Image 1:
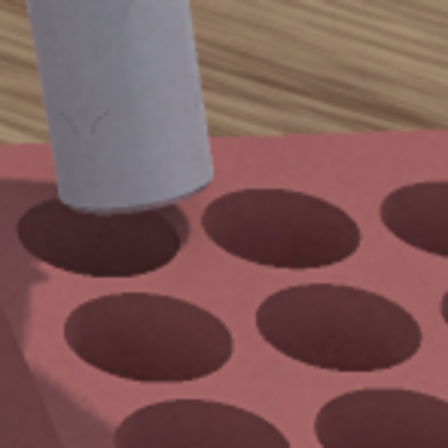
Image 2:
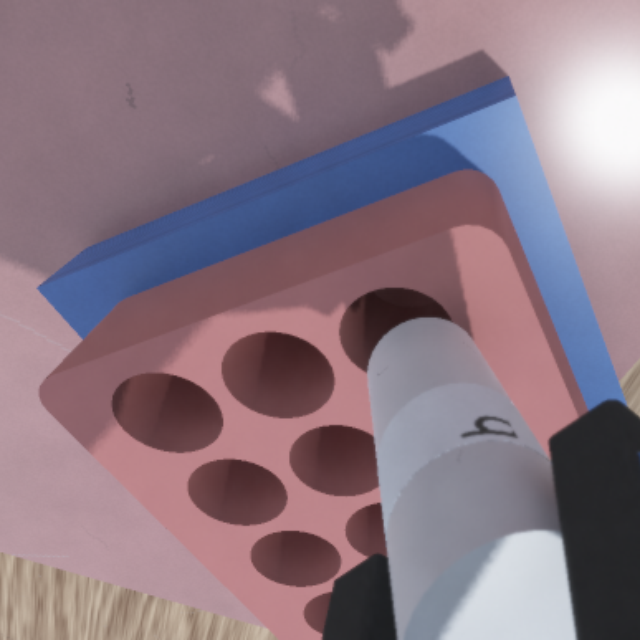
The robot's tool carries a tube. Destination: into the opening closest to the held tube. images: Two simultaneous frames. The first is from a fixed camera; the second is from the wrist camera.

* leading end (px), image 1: (137, 193)
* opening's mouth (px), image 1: (98, 235)
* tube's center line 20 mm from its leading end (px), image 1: (111, 27)
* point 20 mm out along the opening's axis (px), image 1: (114, 84)
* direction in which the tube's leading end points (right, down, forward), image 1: [0.14, 0.90, 0.41]
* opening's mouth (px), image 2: (397, 336)
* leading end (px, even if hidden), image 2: (424, 369)
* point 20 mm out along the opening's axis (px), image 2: (382, 425)
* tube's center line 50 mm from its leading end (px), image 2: (514, 618)
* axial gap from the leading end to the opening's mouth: 3.9 mm
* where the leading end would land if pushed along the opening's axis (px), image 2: (425, 354)
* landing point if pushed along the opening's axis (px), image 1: (134, 222)

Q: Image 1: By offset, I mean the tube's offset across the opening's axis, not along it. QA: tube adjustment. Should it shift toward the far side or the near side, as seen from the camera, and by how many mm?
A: Near side, 4.3 mm

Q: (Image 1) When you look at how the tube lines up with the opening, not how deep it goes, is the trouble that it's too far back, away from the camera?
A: Yes

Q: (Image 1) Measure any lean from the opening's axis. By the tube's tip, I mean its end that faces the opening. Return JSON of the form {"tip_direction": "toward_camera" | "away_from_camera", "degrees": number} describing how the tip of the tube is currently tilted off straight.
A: {"tip_direction": "toward_camera", "degrees": 14}

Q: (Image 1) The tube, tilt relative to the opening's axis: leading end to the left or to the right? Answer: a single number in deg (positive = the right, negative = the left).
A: 15

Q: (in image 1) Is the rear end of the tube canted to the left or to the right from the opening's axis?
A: left

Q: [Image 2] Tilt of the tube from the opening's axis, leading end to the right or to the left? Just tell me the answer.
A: left

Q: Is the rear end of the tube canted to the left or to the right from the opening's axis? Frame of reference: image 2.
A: right
